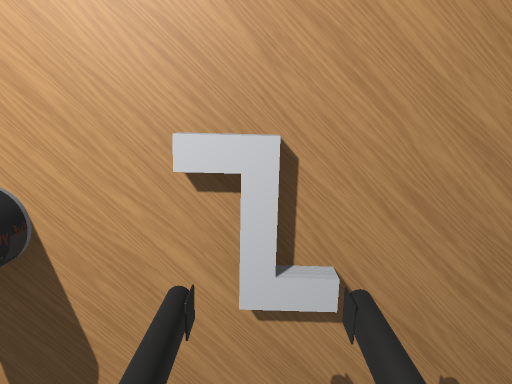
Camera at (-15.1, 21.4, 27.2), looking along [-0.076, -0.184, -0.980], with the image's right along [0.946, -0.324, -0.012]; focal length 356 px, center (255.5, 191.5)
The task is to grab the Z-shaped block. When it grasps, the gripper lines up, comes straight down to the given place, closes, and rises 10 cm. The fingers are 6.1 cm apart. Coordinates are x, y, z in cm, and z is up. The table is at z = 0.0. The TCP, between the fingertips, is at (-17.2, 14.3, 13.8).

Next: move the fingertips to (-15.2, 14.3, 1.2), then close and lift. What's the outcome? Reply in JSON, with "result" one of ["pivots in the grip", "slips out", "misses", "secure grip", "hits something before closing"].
{"result": "hits something before closing"}

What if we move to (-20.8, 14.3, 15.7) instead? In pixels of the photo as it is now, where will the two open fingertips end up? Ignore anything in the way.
(92, 356) and (258, 359)

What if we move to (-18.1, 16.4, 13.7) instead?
(157, 260) and (307, 263)

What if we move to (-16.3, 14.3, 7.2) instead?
(228, 241) and (331, 243)

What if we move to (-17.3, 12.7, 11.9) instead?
(211, 311) and (341, 314)

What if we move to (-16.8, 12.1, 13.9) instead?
(220, 346) and (366, 349)

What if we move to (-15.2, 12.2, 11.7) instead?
(257, 305) and (385, 307)

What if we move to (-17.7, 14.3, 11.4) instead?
(193, 279) and (321, 282)

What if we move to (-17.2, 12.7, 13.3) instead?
(209, 328) and (351, 331)
